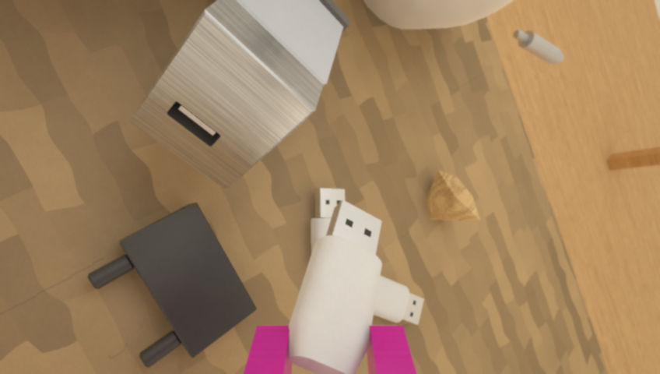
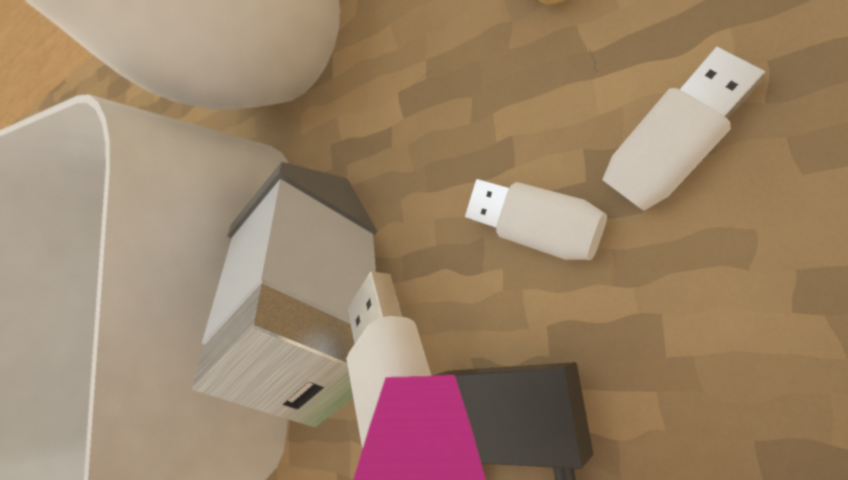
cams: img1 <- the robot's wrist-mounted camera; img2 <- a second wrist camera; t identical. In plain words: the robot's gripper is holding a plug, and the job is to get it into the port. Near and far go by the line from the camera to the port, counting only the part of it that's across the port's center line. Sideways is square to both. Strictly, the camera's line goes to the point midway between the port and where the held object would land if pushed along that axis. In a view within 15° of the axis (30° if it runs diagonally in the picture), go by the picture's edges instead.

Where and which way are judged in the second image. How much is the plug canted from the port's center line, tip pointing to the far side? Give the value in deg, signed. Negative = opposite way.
-6

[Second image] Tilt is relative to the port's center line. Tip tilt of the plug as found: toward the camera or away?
As found, the tip is tilted 6° toward the camera.

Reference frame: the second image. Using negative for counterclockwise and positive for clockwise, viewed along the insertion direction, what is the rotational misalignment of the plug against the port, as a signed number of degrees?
-15°

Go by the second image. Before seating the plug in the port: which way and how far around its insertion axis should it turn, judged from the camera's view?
clockwise 15°

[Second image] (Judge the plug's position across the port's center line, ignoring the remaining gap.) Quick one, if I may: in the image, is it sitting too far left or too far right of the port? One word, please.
right

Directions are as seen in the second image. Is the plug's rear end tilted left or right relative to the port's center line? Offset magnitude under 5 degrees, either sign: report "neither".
right

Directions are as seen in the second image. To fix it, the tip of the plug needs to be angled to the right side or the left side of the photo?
It needs to be angled to the right side.

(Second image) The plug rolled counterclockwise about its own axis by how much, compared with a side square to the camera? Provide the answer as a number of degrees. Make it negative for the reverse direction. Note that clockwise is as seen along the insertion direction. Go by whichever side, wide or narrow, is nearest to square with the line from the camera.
-32

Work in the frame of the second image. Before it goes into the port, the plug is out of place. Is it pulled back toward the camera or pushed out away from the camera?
Pulled back

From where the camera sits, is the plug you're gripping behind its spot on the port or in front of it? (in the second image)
In front
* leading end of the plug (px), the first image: [358, 213]
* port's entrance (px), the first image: [194, 124]
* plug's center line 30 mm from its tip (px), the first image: [330, 327]
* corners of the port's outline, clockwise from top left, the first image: [176, 100], [221, 135], [210, 147], [166, 113]
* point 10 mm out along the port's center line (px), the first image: [175, 148]
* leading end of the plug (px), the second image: [368, 291]
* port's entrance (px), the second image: [302, 396]
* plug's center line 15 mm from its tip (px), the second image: [383, 354]
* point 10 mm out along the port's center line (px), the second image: [300, 432]
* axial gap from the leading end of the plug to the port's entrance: 3.8 mm
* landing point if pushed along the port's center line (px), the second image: [367, 278]
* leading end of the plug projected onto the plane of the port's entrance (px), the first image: [359, 203]
